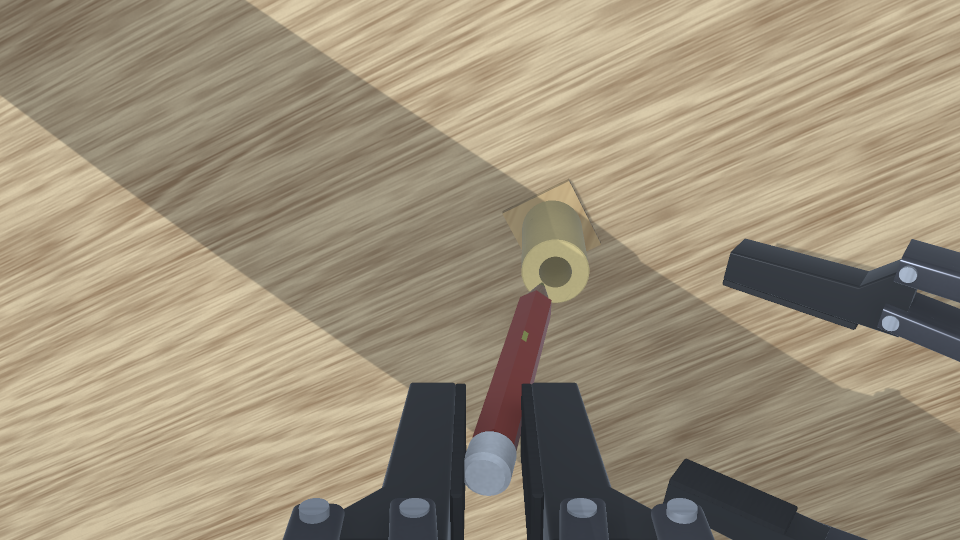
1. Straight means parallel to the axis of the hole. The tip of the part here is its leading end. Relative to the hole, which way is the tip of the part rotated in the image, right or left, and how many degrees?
Right, 7 degrees
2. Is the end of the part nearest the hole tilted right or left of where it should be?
right
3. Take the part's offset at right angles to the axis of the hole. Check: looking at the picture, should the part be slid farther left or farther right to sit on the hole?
Farther right
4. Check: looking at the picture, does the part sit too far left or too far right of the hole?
Too far left
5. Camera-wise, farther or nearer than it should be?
Nearer
